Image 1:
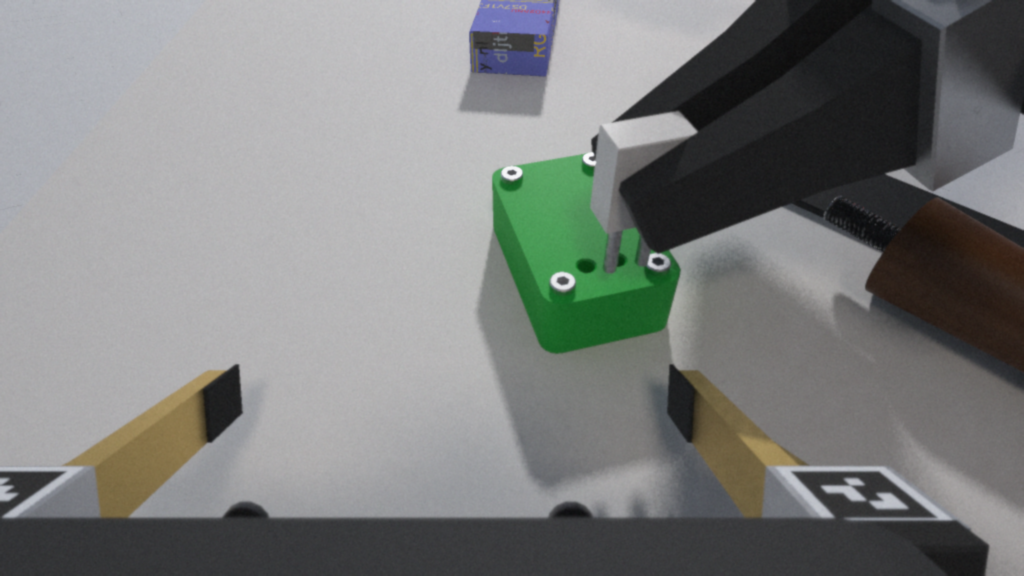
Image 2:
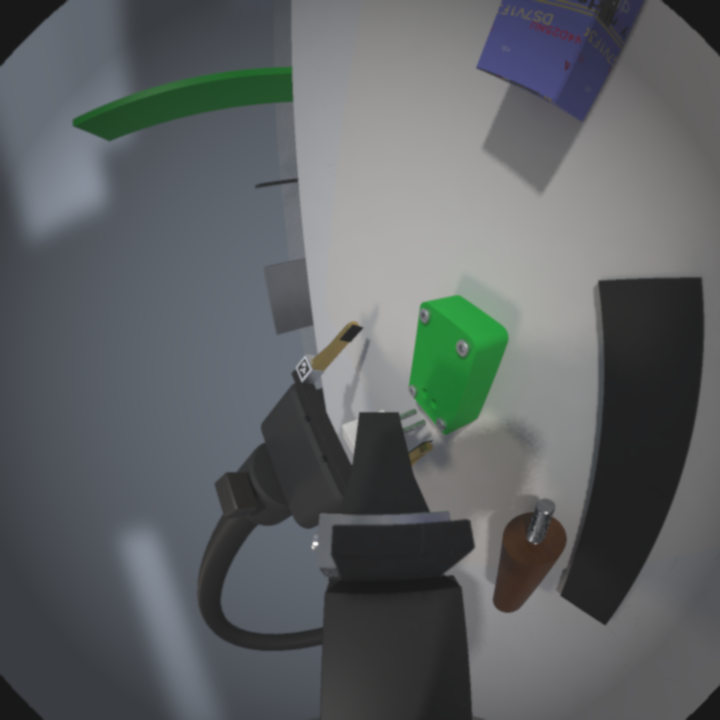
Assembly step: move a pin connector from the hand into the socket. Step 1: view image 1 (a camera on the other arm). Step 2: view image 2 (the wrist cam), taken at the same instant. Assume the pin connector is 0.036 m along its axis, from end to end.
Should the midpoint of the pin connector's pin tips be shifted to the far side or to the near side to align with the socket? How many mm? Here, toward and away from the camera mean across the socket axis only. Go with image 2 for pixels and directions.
Near side, 5.2 mm
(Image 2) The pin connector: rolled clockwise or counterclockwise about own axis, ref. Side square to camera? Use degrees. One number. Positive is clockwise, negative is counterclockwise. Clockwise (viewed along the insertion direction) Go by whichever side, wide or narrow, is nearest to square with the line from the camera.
-33
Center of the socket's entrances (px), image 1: (601, 262)
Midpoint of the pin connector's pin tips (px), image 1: (625, 265)
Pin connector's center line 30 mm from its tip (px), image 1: (644, 157)
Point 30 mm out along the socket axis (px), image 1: (615, 161)
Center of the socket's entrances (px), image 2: (429, 398)
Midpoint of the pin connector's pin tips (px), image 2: (419, 416)
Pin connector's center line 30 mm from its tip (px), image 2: (363, 439)
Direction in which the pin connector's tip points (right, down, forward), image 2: [0.90, -0.29, 0.33]
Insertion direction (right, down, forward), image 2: [0.90, -0.29, 0.33]
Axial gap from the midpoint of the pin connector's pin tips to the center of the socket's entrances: 5.8 mm
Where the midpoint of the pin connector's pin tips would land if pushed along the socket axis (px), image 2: (429, 412)
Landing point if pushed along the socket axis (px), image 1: (622, 282)
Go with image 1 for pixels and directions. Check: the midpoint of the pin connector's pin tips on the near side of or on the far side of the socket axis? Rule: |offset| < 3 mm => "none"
Near side
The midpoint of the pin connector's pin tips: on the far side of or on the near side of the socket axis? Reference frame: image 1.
Near side
